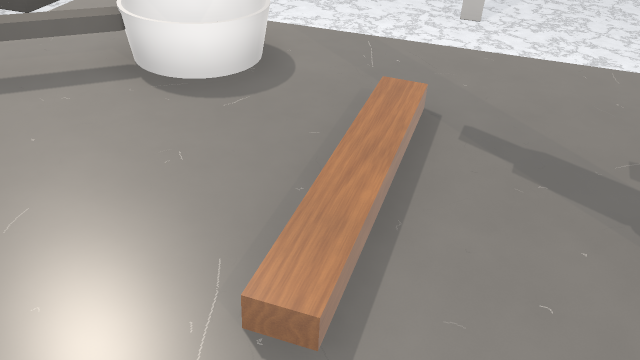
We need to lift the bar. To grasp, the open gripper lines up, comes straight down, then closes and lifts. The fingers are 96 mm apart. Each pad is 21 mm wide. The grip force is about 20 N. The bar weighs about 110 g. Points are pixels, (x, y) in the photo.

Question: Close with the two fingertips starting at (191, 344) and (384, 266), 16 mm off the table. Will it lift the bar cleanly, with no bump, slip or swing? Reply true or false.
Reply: false
